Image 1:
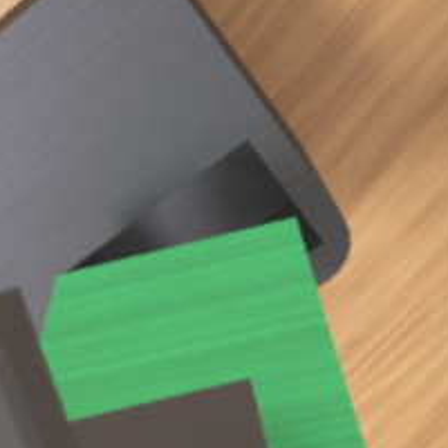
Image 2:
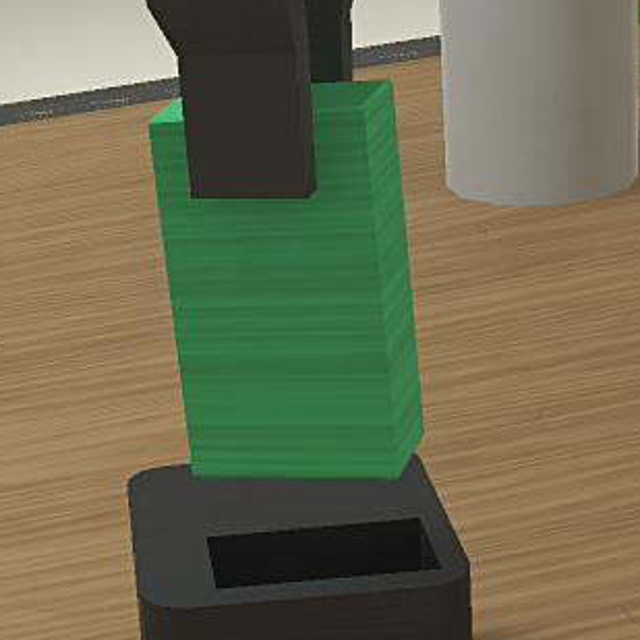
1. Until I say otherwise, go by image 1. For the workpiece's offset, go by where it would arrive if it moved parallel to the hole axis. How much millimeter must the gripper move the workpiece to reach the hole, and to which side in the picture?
1.3 mm to the right
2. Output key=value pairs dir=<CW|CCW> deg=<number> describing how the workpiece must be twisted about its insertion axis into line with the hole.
dir=CCW deg=22
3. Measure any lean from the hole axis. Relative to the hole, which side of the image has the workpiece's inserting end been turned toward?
Right
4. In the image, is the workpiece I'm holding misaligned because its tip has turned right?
Yes
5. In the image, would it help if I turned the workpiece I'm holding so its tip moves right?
No
